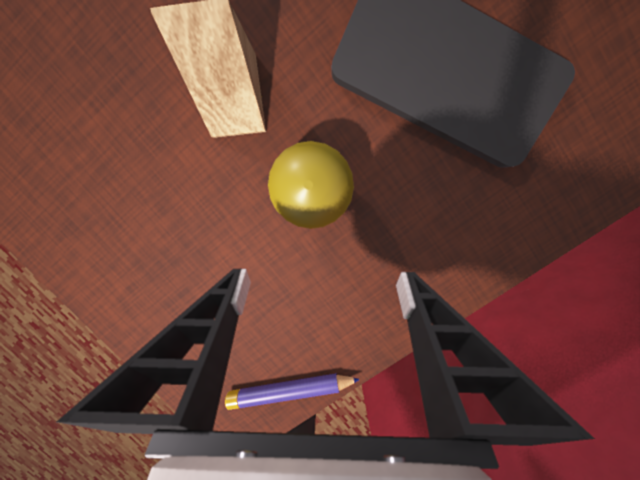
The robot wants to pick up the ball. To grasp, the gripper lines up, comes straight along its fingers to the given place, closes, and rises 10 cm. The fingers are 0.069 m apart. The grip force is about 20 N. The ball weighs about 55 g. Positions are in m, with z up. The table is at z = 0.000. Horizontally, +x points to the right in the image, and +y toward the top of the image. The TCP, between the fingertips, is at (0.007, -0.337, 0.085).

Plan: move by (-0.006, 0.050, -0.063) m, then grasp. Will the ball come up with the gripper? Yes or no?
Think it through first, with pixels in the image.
Open fingertips: (265, 175) and (366, 176)
Their height above the table: 0.022 m
Way in: clear.
The fingers overlap it by 0.037 m from their tips.
Width at the pads: 0.055 m
Once gripped, the pads press on it head-on.
Weight: about 55 g
Center of mass: (311, 186)
The pads can hold that.
Answer: Yes

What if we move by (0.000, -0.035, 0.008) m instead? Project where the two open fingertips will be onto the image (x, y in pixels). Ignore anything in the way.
(247, 353) and (398, 357)

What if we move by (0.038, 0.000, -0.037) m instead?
(328, 255) and (441, 257)

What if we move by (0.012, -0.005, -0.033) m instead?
(286, 265) and (401, 267)

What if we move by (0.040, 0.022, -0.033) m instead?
(334, 221) and (453, 223)

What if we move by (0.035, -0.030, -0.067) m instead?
(324, 283) and (415, 285)

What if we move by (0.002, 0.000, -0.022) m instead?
(265, 261) and (389, 264)

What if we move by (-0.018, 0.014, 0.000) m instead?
(208, 246) and (360, 249)

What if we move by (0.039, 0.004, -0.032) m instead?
(330, 251) and (447, 253)
